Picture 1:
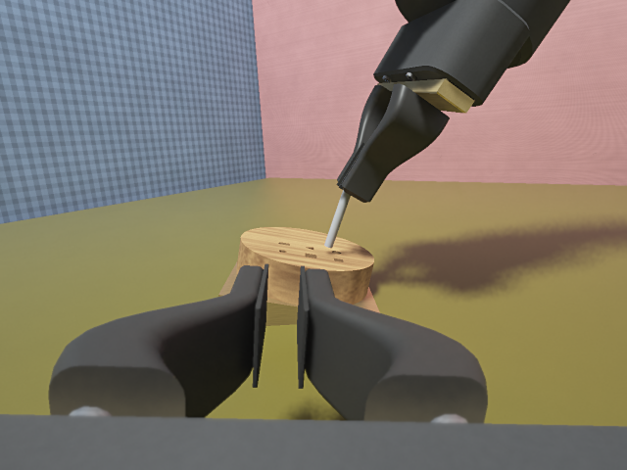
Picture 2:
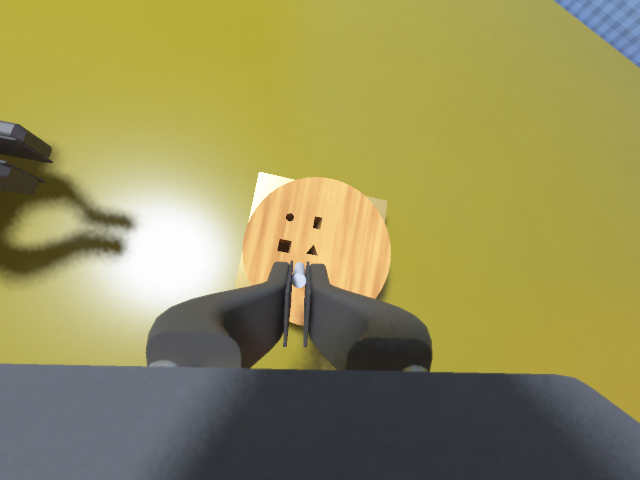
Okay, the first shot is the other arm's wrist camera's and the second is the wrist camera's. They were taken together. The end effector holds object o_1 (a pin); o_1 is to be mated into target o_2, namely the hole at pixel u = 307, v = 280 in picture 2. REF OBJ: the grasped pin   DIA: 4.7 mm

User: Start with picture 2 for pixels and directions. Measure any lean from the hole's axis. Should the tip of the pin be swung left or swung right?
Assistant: It should be swung left.
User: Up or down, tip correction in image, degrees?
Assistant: Down 6°
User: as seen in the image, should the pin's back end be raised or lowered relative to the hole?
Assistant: it should be raised.
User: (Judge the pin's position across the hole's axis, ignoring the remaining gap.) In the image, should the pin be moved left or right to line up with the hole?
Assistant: Right
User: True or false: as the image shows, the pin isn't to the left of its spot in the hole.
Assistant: False
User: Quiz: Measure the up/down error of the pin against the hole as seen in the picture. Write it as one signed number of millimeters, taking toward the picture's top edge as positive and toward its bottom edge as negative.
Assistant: +6.6 mm
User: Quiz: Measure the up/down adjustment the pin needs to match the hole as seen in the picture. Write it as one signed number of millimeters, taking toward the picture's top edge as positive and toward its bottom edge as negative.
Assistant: -6.6 mm
